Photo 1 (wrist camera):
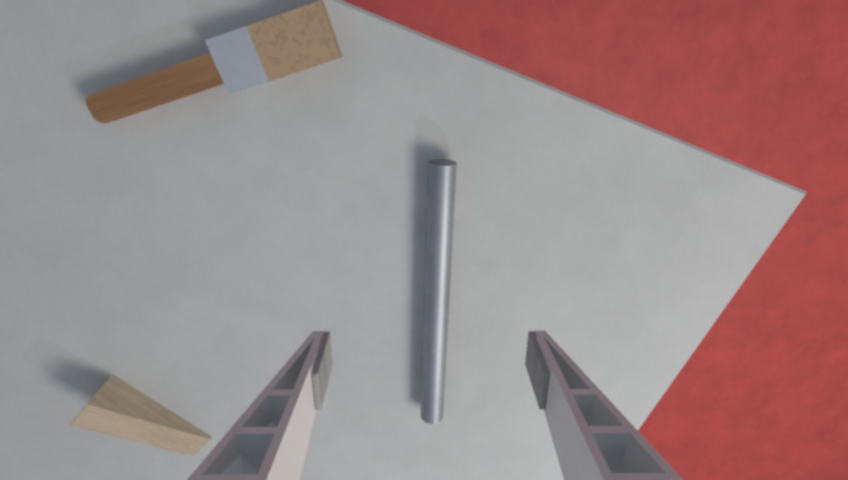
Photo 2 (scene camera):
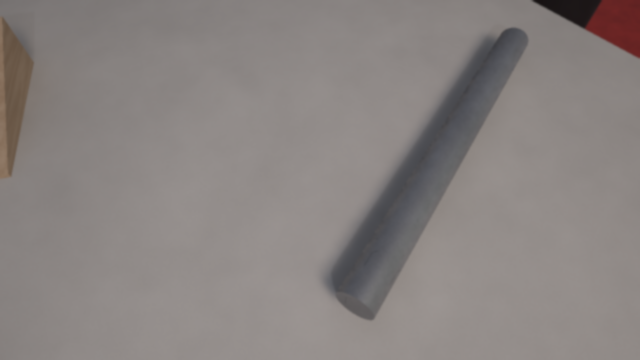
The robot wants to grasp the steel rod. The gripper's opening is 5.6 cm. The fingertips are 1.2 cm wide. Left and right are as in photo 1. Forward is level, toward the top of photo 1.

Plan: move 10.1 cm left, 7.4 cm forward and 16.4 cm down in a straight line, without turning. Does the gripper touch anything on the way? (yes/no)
no
